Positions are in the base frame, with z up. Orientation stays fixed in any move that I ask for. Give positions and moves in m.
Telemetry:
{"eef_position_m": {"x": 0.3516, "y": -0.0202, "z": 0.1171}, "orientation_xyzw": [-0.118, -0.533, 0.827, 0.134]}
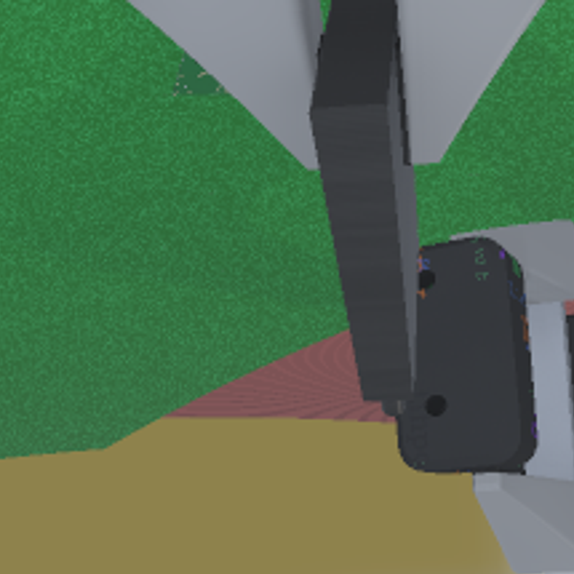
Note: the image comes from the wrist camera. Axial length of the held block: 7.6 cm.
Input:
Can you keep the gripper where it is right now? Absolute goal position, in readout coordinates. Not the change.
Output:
{"x": 0.3516, "y": -0.0202, "z": 0.1171}
